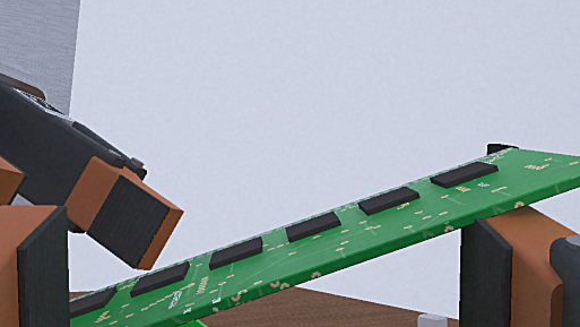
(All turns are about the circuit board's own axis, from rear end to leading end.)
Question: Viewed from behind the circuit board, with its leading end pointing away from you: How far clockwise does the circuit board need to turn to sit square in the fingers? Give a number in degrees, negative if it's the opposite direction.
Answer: 18.8

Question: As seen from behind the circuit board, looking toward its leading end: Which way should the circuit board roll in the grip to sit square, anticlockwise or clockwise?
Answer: clockwise

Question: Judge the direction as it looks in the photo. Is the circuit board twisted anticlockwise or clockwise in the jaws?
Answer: anticlockwise
